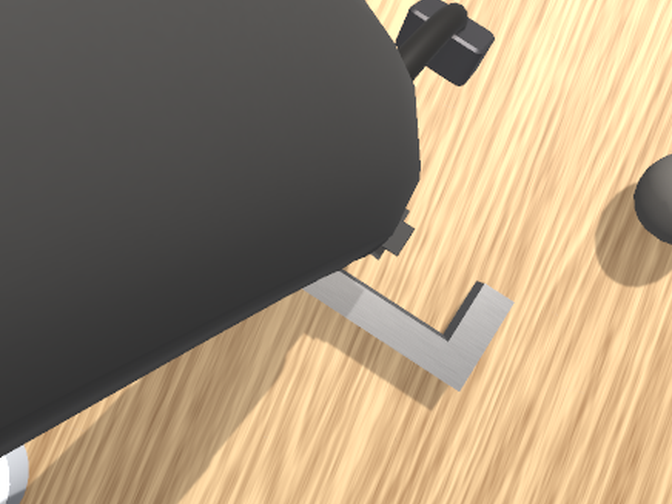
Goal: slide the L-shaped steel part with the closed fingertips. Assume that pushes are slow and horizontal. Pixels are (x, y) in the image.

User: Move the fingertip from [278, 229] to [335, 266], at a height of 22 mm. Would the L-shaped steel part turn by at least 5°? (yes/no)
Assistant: no
